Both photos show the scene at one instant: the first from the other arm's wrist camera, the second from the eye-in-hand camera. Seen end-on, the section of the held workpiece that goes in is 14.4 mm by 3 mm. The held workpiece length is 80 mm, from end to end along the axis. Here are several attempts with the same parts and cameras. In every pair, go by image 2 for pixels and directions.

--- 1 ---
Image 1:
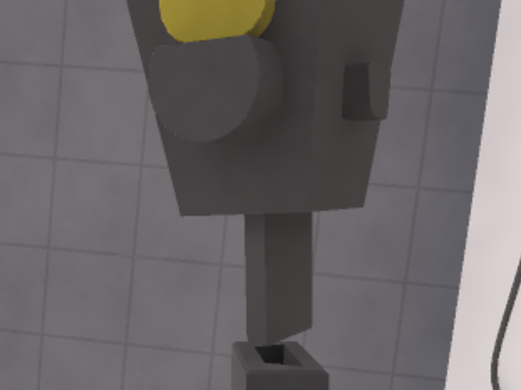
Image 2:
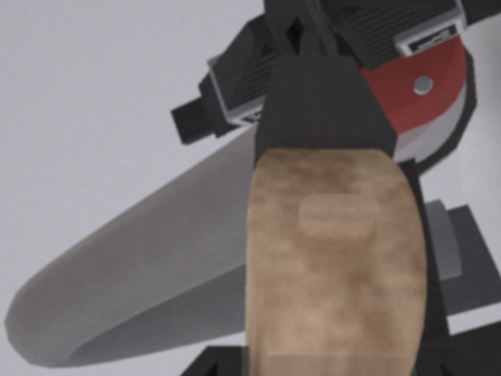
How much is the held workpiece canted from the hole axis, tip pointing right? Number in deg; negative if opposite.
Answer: 2.2
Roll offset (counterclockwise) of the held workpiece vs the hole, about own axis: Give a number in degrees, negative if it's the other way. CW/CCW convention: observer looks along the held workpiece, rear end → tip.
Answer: -28.1
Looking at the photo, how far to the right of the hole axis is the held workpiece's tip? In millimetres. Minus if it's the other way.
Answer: 0
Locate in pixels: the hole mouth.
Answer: [305, 51]
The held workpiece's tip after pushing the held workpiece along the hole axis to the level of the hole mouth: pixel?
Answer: [305, 50]
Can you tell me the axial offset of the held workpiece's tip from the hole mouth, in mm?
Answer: 2 mm

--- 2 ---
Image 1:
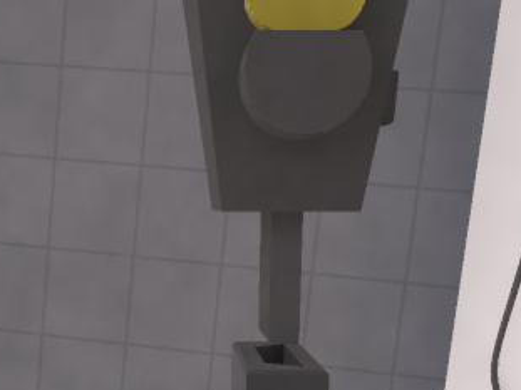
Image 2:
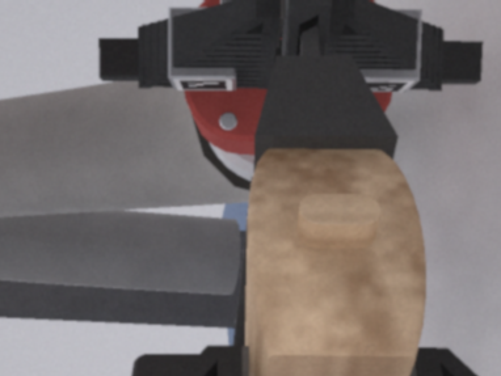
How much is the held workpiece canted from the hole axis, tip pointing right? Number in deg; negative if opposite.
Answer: 0.0
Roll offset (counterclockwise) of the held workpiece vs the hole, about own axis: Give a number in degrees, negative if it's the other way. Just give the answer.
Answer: 0.0
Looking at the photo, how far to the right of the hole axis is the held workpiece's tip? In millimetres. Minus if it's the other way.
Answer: 0
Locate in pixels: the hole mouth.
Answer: [306, 49]
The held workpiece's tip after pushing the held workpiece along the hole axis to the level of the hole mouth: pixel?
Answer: [306, 49]
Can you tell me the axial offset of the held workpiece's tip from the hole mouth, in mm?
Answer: 2 mm

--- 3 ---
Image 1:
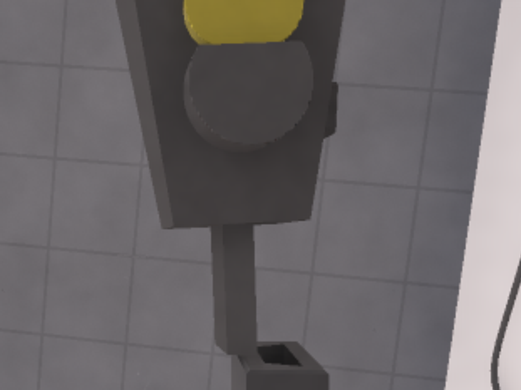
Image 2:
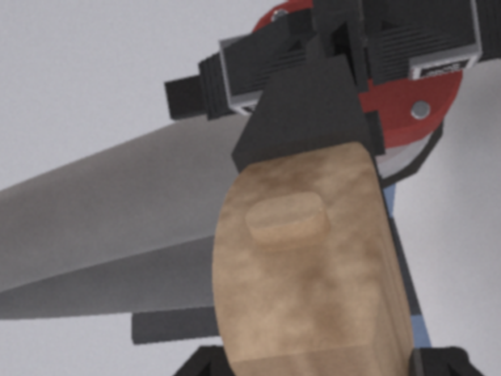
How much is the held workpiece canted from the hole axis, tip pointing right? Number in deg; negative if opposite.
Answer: 2.9
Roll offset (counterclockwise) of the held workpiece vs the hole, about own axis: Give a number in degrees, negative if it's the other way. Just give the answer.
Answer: 3.7
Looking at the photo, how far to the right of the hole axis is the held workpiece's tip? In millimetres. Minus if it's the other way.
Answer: -5
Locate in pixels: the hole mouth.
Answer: [343, 56]
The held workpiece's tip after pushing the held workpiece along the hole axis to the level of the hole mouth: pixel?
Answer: [320, 61]
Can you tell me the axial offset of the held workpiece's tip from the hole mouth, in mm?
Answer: 1 mm
